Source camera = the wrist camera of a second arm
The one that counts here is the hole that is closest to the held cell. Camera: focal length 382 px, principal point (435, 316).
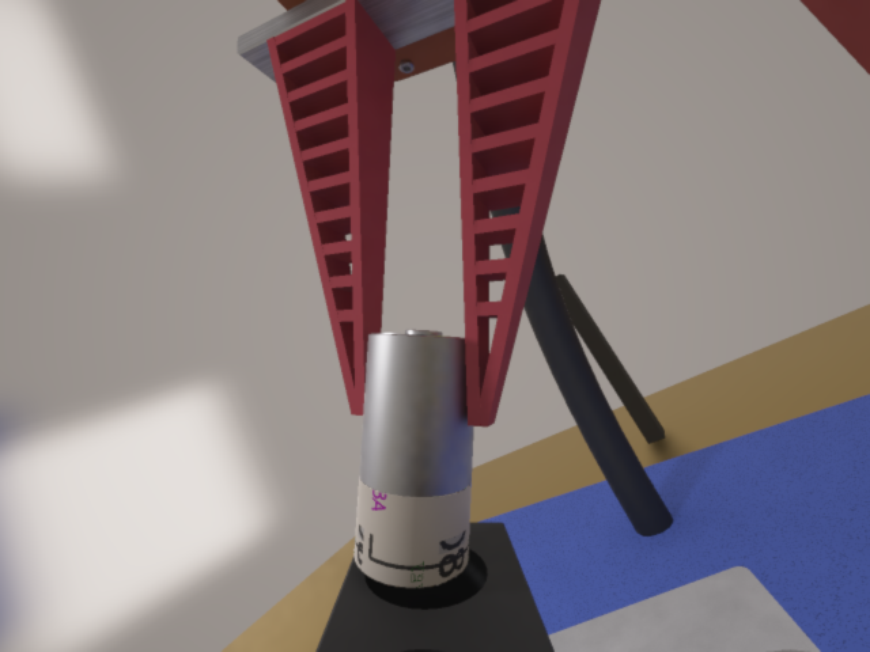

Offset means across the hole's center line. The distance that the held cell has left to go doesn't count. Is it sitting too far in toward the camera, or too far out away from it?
Too far out away from it
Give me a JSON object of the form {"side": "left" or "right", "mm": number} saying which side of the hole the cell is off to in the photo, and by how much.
{"side": "left", "mm": 3.3}
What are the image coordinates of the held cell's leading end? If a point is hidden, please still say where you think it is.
(411, 553)
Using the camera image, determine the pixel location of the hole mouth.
(426, 568)
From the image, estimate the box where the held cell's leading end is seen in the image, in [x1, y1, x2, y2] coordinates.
[354, 526, 468, 589]
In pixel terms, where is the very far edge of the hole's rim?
(425, 538)
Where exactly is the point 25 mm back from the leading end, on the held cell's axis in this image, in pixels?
(417, 442)
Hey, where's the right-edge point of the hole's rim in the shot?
(486, 567)
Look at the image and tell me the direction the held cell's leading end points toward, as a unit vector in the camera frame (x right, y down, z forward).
[-0.05, 1.00, -0.08]
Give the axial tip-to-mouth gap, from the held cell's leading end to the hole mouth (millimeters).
1.3
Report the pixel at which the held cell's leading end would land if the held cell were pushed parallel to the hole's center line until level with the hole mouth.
(411, 559)
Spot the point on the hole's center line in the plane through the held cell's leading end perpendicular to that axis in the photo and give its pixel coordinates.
(426, 562)
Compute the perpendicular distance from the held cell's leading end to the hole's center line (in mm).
5.0
